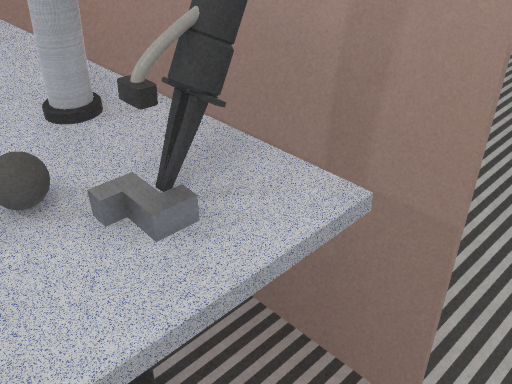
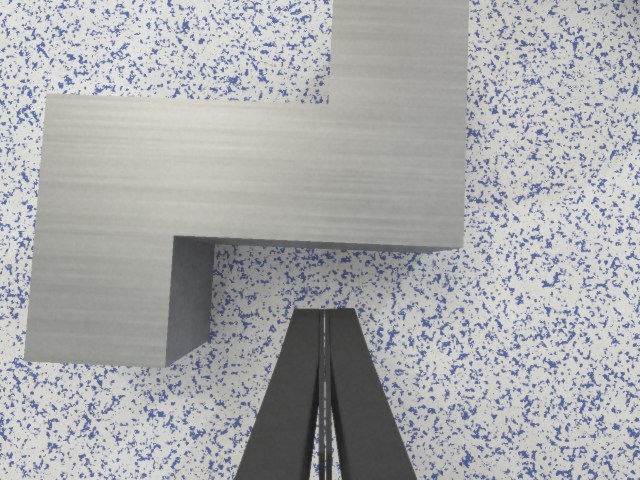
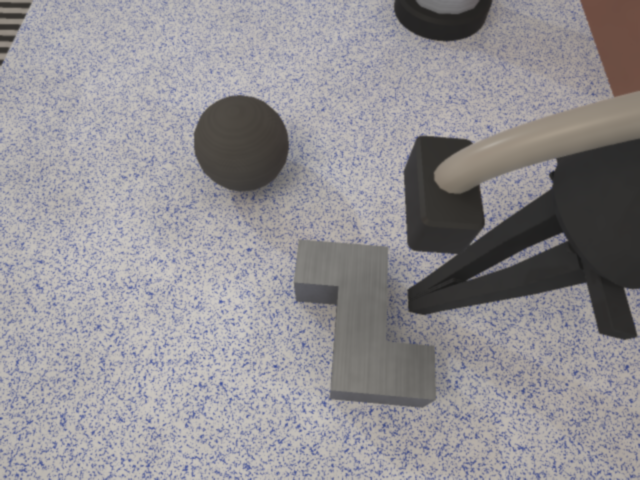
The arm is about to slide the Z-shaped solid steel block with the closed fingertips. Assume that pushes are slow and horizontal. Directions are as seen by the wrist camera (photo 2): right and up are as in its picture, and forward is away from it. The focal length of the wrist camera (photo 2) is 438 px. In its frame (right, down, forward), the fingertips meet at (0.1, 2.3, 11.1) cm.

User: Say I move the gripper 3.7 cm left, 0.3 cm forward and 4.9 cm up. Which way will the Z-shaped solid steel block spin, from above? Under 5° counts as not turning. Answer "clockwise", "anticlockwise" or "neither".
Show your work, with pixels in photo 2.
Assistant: The push goes from (324, 329) to (180, 139).
In photo 2, it goes mostly up.
The center of mass is at (263, 184).
The push's line passes left of the center of mass.
Pushing up, left of the center of mass, turns it clockwise.
Answer: clockwise

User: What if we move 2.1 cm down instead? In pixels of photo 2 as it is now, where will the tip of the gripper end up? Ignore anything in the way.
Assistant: (324, 411)

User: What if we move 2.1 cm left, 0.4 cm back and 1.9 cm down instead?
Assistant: (236, 410)
